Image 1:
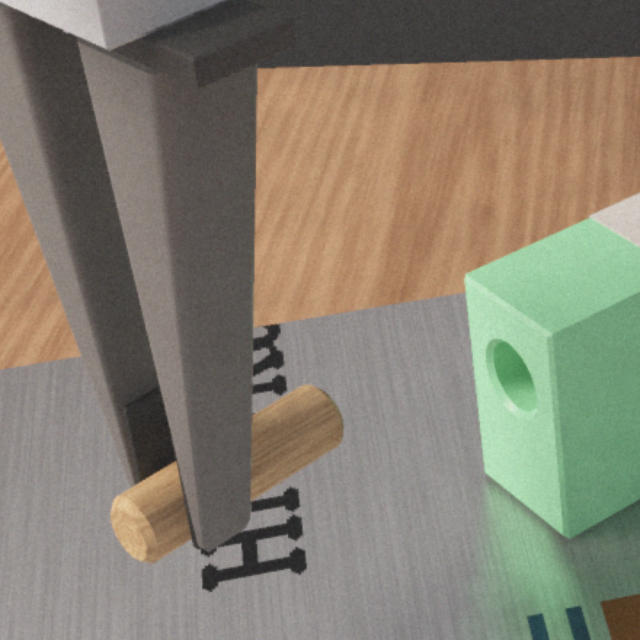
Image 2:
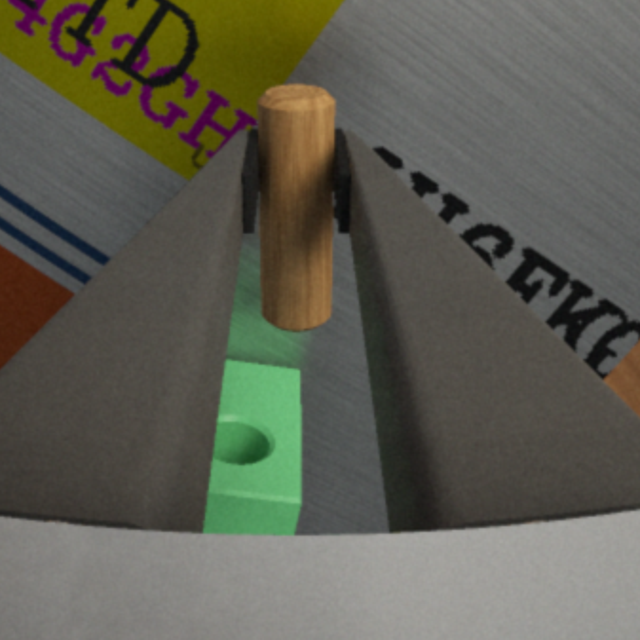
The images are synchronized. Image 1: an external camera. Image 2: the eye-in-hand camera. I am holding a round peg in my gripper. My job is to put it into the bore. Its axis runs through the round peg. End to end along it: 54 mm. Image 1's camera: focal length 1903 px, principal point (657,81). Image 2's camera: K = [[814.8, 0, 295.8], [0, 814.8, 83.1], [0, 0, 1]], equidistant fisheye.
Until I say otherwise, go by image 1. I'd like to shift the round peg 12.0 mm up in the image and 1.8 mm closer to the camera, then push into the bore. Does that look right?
Not yet. That move goes the wrong way. Swing the round peg's tail end 6 degrees up in the image and 7 degrees farther from the camera, pivoting on its tip. Move the round peg 12.0 mm down in the image and 1.8 mm closer to the camera. Then slide it straight in.
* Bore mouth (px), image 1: (511,379)
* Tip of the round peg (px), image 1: (325,412)
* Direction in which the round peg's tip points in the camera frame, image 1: [0.66, -0.36, 0.66]
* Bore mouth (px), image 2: (235,438)
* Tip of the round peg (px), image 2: (296,317)
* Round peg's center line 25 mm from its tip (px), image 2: (296,219)
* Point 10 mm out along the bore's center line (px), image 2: (240,409)
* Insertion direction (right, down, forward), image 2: [-0.16, 0.96, 0.24]
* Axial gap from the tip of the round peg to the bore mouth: 45.1 mm
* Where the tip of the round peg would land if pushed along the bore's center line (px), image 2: (268,463)
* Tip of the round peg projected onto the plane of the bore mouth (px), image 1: (486,335)
